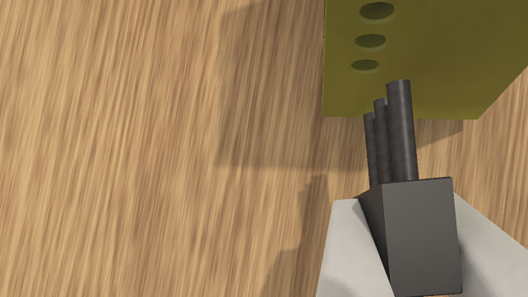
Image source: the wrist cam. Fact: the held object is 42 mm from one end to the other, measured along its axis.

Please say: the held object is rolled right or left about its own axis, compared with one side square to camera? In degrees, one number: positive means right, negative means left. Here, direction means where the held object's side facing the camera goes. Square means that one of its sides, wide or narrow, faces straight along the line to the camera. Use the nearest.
14
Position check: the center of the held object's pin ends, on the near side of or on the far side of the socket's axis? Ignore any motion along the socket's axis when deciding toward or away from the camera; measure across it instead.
far side
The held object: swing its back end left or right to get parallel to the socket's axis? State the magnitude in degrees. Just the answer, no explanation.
8° left
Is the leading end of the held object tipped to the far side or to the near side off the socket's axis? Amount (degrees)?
7° to the near side
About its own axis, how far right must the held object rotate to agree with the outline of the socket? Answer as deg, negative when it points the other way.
-5
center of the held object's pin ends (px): [383, 100]
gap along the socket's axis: 13.1 mm
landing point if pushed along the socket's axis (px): [386, 44]
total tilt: 11°
